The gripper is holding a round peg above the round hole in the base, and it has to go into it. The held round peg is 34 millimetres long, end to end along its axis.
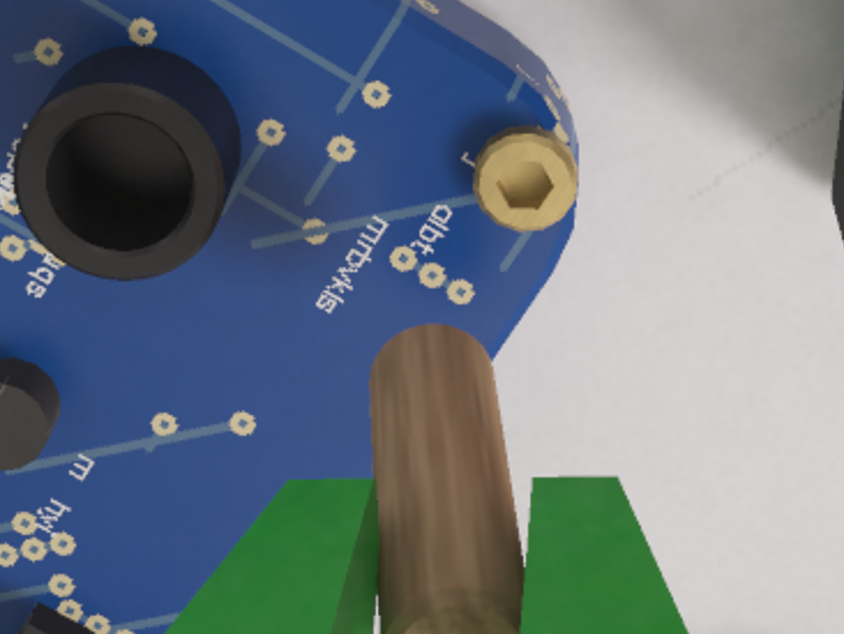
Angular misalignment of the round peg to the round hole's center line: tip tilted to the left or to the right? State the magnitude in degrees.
6 degrees left
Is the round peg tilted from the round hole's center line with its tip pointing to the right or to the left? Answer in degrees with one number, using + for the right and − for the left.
-6
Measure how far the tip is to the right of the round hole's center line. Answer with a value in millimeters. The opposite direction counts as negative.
22
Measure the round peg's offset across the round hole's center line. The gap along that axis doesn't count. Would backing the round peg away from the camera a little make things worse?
Yes
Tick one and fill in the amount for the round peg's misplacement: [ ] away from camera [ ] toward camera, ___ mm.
Away from camera, 5 mm
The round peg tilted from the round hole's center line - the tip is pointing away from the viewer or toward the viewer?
away
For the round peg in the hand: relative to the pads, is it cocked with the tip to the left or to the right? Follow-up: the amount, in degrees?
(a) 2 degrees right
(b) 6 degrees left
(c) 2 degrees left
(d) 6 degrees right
b
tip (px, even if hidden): (431, 376)
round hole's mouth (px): (117, 185)
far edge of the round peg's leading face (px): (416, 421)
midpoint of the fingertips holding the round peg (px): (456, 518)
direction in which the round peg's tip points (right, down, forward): [-0.09, -0.34, 0.94]
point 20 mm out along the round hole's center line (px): (49, 314)
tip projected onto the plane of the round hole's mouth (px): (433, 361)
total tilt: 6 degrees
